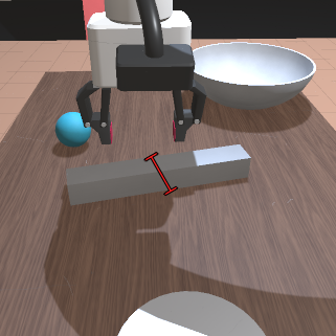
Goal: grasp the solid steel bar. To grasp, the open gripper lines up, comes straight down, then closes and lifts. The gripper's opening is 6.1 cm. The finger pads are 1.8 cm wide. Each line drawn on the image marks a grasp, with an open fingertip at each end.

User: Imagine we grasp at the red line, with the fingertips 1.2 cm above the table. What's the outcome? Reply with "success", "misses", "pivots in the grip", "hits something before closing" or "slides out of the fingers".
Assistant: success
